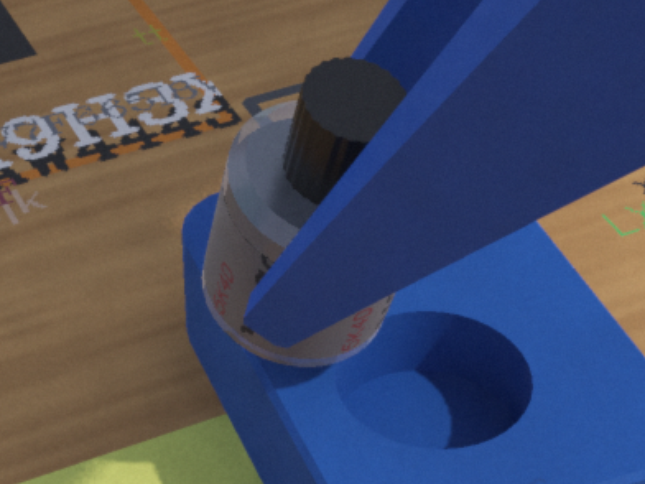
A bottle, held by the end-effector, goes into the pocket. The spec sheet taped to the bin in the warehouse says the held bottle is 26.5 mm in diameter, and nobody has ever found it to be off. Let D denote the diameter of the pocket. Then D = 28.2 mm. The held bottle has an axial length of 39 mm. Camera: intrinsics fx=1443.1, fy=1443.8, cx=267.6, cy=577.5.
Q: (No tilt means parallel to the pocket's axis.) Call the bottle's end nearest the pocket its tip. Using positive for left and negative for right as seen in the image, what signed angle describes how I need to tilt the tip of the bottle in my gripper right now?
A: -11.1°
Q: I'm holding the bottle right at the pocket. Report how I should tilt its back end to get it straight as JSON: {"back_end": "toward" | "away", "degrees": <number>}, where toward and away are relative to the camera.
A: {"back_end": "away", "degrees": 11.6}
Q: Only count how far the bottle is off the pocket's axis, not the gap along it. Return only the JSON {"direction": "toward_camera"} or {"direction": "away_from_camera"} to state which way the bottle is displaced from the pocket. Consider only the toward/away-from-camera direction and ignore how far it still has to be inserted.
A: {"direction": "away_from_camera"}
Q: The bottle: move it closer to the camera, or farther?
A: Closer
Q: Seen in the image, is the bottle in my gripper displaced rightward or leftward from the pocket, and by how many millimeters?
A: Leftward, 20.9 mm
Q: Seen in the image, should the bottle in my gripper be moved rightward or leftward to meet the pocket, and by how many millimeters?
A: Rightward, 20.9 mm
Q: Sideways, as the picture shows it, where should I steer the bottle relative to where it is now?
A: Further right
